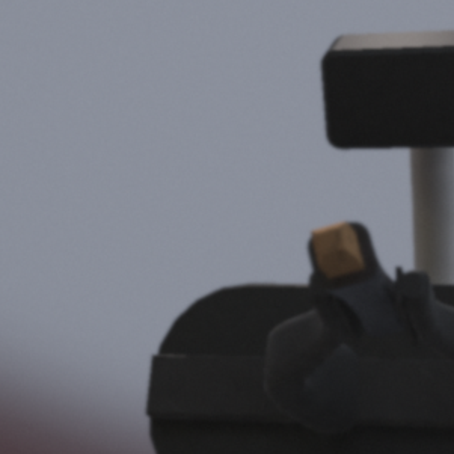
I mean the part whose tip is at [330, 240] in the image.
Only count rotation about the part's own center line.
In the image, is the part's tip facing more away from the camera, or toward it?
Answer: Toward
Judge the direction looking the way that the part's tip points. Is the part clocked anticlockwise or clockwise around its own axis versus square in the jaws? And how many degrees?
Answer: Clockwise, 16 deg
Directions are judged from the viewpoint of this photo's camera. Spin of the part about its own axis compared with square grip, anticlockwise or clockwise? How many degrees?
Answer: Anticlockwise, 16 deg
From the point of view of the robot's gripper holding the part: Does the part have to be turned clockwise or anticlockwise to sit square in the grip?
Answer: Anticlockwise
